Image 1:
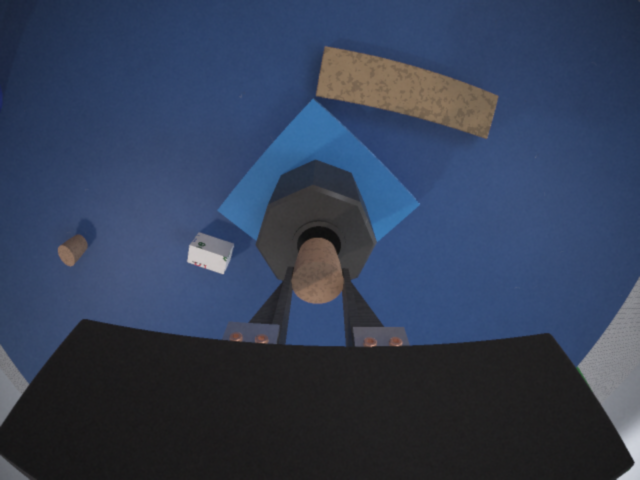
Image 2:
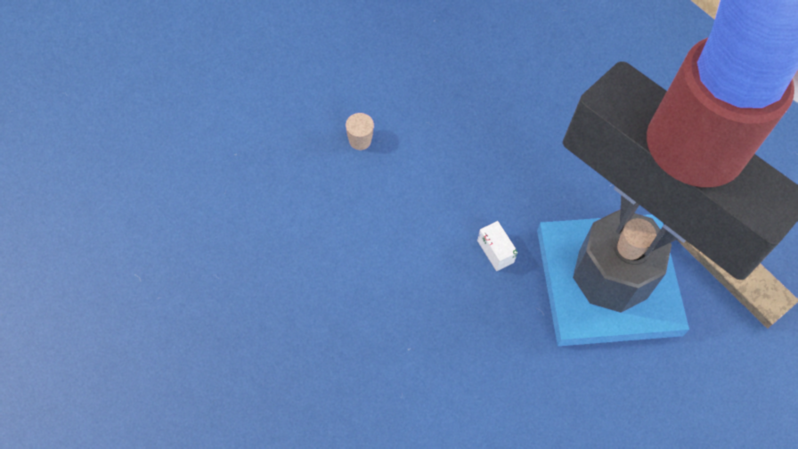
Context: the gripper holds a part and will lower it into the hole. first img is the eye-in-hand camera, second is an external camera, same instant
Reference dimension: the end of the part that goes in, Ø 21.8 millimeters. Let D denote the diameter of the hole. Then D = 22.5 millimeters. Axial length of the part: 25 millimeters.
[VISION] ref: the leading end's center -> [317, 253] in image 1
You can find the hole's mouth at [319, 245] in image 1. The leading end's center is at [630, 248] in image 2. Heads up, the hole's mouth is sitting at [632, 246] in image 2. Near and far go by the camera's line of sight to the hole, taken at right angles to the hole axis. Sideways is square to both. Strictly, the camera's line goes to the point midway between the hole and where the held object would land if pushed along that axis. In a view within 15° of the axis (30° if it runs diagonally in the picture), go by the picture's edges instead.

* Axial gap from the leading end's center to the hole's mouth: 2 mm
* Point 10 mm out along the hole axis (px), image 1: [318, 256]
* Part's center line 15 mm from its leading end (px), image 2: [635, 239]
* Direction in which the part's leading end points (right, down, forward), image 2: [-0.05, 0.44, 0.90]
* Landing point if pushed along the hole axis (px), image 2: [629, 249]
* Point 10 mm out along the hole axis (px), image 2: [636, 240]
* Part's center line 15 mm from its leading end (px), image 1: [317, 270]
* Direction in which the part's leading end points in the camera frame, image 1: [-0.01, -0.49, 0.87]
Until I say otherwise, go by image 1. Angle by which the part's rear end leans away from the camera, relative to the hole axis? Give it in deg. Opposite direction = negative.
-1
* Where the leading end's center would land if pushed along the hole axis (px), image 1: [317, 251]
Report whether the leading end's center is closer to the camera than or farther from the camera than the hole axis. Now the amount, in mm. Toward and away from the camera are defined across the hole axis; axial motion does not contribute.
3 mm farther
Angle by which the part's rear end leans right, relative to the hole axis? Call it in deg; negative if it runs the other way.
1
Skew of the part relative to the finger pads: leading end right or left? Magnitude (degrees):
1° left
